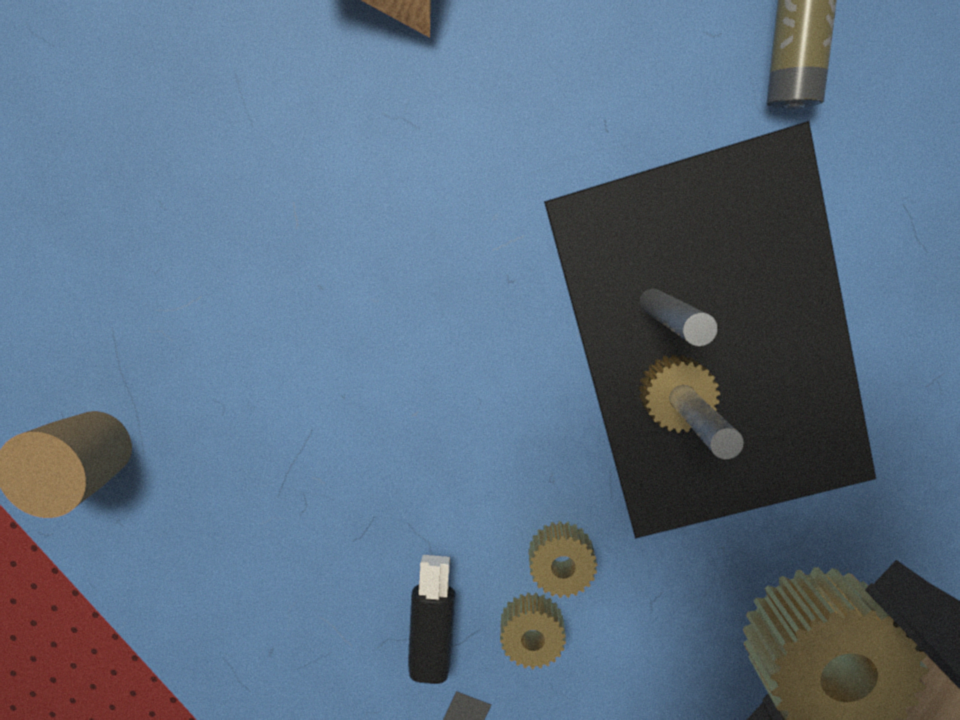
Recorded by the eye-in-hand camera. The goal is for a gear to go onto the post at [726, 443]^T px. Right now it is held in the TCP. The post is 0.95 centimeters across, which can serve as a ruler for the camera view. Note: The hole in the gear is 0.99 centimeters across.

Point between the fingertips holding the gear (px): (841,659)
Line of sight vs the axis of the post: 26°
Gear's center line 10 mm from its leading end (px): (838,663)
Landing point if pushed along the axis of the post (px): (707,486)
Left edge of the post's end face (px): (710,443)
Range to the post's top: 21.0 cm
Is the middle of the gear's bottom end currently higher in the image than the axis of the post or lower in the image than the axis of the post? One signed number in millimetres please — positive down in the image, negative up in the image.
14
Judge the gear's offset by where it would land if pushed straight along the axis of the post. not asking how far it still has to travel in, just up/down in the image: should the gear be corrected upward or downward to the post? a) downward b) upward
b
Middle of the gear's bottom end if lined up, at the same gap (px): (845,567)
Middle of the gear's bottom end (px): (813,629)
